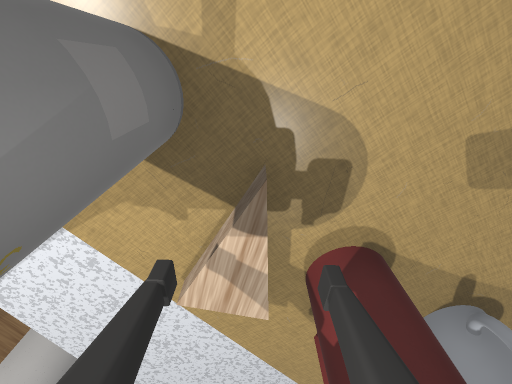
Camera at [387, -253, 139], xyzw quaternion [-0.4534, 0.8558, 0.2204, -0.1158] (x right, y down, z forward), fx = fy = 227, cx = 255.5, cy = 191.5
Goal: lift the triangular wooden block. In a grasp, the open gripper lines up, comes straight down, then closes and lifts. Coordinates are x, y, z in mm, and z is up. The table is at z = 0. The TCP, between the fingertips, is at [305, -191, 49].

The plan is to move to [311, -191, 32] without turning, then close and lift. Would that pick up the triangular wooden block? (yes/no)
no

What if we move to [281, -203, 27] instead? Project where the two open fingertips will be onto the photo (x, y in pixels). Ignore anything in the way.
[222, 260] and [342, 264]

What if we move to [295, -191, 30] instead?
[194, 257] and [319, 261]
